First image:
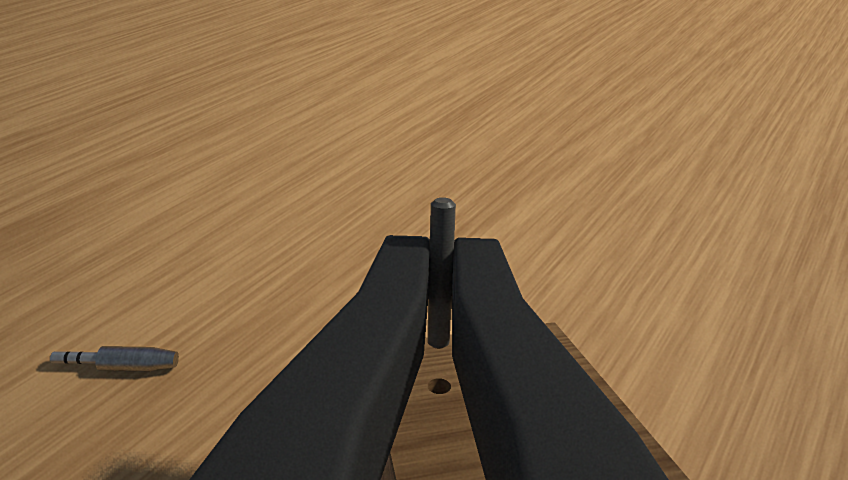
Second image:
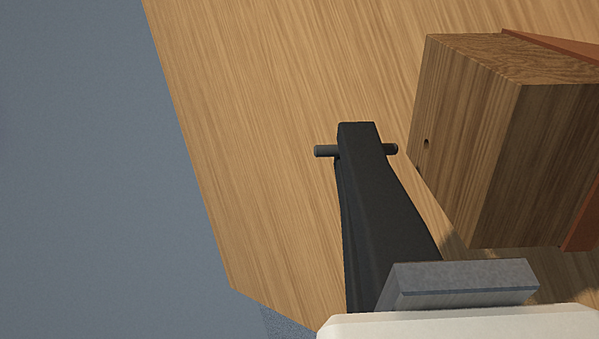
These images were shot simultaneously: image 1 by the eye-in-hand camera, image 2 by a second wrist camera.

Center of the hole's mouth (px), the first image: [439, 386]
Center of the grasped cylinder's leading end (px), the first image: [438, 344]
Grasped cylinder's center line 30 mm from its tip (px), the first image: [442, 222]
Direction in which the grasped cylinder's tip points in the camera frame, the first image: [-0.02, 0.92, 0.39]
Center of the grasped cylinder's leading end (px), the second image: [396, 148]
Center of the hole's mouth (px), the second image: [426, 145]
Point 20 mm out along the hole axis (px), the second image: [379, 146]
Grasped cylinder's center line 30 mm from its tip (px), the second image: [325, 150]
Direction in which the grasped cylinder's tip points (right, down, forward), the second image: [1.00, -0.03, 0.05]
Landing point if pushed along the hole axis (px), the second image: [426, 148]
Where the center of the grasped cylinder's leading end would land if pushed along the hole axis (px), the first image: [436, 388]

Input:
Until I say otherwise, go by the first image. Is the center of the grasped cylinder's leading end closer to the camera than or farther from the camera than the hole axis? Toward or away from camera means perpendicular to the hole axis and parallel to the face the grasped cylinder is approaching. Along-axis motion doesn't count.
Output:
Closer

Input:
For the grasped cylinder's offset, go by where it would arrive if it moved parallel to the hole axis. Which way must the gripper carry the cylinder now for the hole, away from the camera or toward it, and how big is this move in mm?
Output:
Away from the camera, 1.0 mm.
